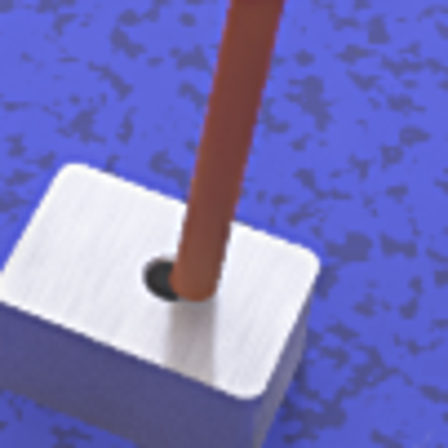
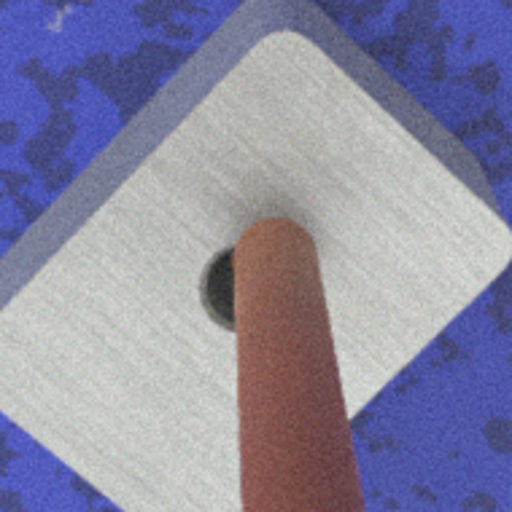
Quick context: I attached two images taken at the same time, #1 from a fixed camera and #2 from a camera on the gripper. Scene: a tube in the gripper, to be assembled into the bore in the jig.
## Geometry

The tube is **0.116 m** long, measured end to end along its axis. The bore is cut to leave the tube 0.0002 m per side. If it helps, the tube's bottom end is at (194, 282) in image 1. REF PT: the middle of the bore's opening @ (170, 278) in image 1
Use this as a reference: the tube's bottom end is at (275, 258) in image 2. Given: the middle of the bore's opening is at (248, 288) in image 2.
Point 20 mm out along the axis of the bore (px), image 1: (178, 210)
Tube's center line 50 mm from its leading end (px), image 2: (292, 416)
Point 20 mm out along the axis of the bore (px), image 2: (252, 356)
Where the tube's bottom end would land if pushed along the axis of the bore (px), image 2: (275, 255)
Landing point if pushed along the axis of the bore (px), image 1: (194, 285)

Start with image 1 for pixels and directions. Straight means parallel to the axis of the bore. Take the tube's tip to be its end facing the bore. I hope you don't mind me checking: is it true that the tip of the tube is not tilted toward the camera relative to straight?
No

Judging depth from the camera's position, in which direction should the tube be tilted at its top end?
Toward the camera's position

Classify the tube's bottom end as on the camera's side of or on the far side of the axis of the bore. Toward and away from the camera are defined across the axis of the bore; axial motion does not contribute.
Camera's side

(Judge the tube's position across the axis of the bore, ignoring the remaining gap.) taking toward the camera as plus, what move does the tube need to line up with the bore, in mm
-0.8 mm

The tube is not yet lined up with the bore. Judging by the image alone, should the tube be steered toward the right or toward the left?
Toward the left

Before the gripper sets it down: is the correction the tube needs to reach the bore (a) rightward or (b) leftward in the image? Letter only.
b
